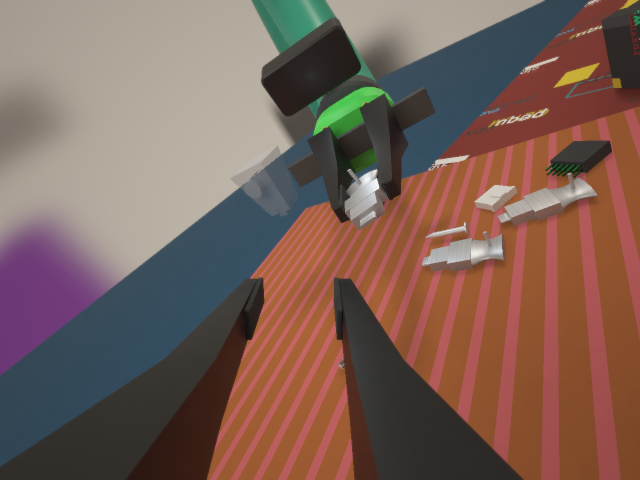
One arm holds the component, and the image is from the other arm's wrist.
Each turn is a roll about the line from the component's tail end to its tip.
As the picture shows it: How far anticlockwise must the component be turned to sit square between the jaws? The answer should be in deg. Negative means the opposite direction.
-9

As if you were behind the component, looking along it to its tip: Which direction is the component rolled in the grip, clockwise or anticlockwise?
clockwise
